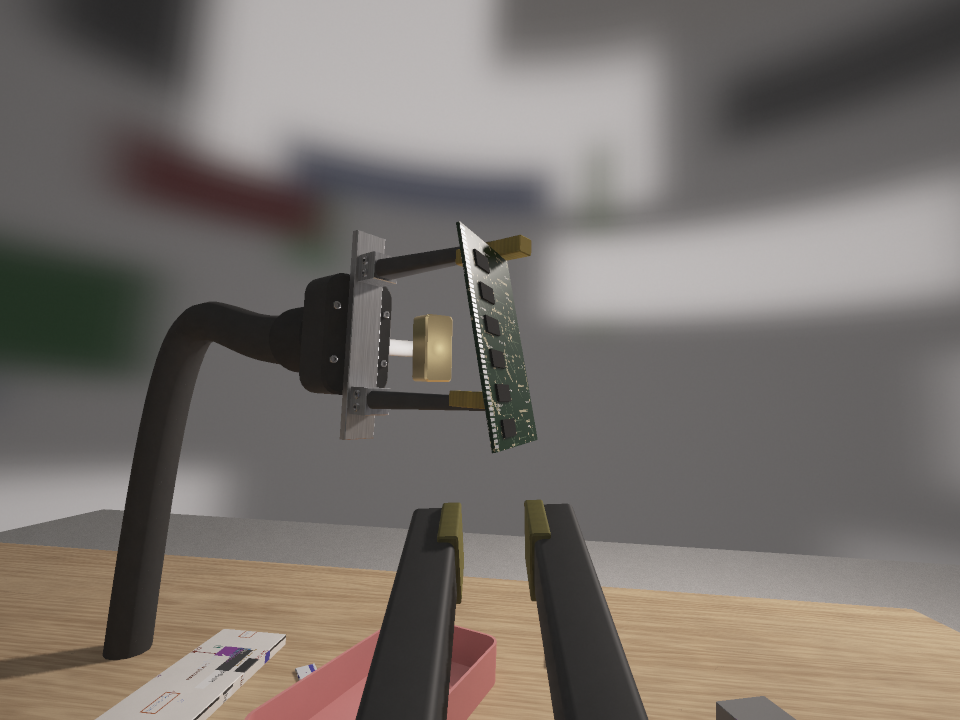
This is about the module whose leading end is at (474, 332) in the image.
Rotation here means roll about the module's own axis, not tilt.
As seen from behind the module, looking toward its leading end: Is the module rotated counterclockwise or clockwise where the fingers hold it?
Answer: clockwise
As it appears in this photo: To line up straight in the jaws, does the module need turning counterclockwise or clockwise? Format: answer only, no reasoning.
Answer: clockwise
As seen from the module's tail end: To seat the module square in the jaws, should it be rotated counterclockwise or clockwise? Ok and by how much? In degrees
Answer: 12° counterclockwise
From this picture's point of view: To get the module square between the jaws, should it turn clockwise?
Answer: yes
